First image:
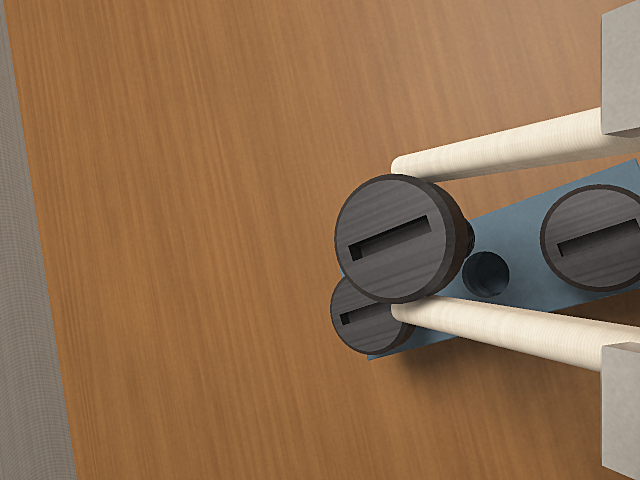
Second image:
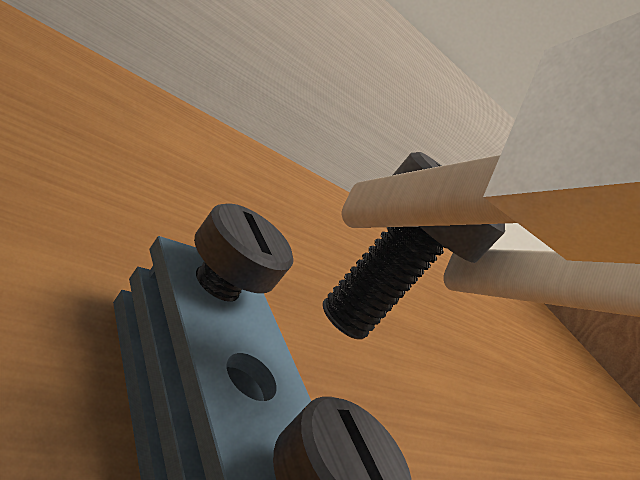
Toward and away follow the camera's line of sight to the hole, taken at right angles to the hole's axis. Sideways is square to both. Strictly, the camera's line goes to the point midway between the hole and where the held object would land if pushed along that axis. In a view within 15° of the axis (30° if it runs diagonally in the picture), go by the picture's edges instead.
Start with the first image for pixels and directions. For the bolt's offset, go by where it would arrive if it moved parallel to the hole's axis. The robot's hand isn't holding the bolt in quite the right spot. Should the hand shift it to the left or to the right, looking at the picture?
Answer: It should shift it to the right.

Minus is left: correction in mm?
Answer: 5 mm

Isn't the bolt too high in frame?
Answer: Yes
